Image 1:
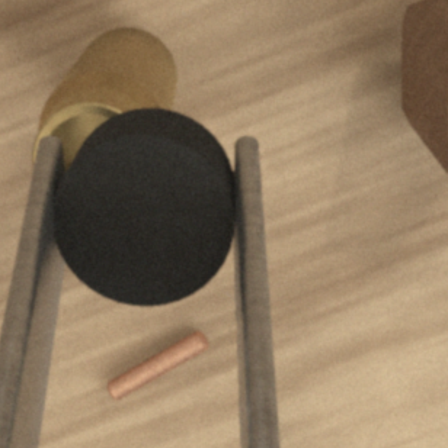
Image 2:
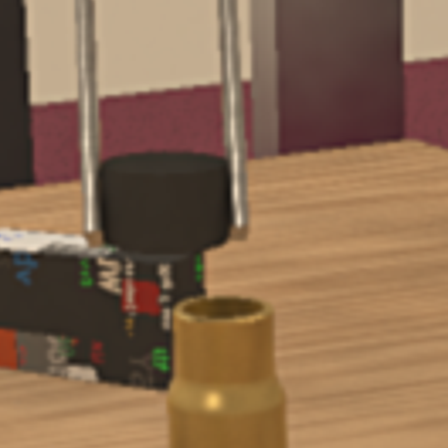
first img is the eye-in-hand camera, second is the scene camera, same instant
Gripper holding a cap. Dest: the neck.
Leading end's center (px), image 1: [152, 187]
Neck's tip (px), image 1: [91, 162]
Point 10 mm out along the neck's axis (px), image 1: [84, 178]
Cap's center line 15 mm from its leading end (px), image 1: [144, 219]
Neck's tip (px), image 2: [223, 307]
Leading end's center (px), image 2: [165, 241]
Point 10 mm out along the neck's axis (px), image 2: [221, 261]
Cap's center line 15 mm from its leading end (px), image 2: [164, 169]
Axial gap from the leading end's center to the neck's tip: 14.6 mm
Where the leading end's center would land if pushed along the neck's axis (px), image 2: [168, 309]
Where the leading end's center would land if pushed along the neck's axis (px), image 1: [157, 163]
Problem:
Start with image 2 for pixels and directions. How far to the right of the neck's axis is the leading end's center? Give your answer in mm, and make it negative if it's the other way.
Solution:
-11.3
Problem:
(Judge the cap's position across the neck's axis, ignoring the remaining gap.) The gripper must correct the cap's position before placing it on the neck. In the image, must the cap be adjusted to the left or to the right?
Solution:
To the right
